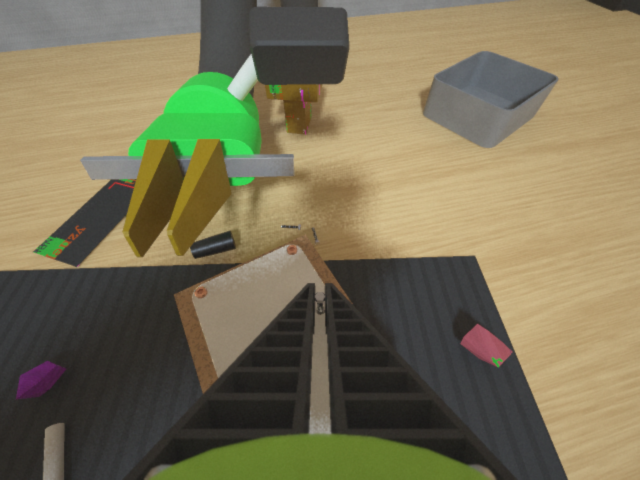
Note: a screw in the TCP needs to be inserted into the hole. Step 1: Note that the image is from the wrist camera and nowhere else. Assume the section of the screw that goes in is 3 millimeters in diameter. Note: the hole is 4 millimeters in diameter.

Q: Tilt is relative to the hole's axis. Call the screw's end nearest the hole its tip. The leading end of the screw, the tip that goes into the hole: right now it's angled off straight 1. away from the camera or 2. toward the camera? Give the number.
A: 1
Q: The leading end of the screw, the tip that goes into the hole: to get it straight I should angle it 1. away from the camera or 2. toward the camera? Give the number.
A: 2
